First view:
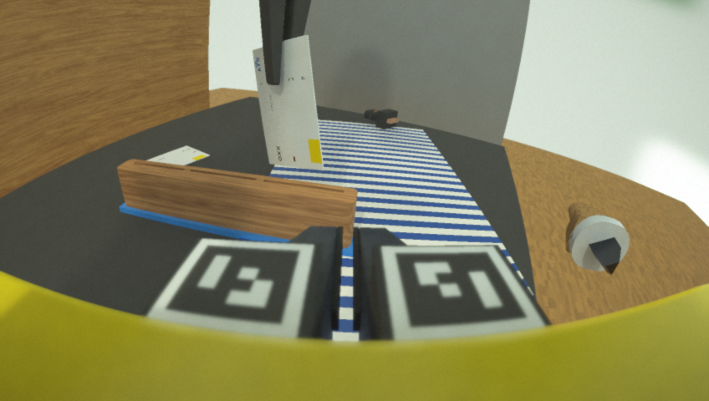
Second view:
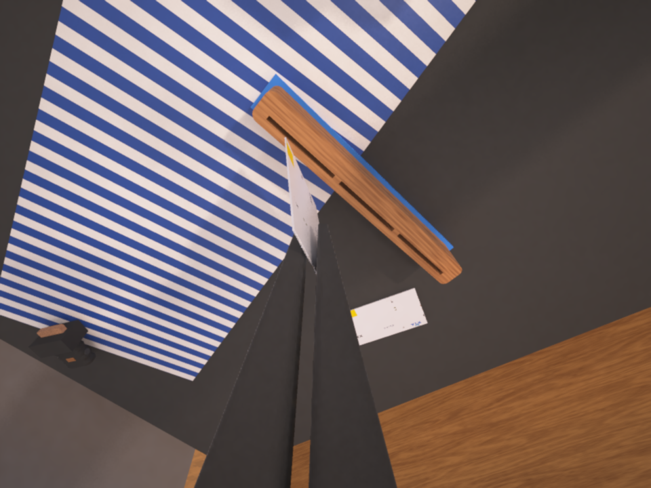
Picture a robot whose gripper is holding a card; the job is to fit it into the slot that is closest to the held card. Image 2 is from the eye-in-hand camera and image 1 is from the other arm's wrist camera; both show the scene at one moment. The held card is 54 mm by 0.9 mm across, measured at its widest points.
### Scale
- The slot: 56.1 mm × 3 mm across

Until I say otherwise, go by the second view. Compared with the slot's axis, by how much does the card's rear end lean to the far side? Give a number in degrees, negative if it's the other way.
+11
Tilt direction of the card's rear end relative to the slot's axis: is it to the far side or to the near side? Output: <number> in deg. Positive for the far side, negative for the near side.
+11
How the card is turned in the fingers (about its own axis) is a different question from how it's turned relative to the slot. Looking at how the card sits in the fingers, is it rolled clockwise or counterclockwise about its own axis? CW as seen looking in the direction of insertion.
counterclockwise
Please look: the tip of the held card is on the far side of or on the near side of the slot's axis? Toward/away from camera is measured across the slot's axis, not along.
far side
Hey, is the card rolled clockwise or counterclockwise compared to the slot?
clockwise
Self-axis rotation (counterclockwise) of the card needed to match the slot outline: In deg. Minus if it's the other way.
+28
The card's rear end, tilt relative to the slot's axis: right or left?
right
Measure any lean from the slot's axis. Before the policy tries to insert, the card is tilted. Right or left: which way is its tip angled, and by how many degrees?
Left, 6 degrees
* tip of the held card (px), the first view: x=294, y=166
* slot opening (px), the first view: x=302, y=185
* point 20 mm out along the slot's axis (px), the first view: x=303, y=158
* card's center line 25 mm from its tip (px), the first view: x=289, y=131
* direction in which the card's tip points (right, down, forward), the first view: [0.09, 0.91, 0.40]
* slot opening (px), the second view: x=302, y=148
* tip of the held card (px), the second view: x=301, y=174
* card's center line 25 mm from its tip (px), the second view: x=304, y=196
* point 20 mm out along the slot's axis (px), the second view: x=301, y=157
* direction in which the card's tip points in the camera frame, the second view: [-0.13, -0.67, 0.73]
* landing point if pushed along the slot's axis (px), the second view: x=301, y=170
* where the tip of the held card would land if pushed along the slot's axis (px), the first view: x=294, y=177
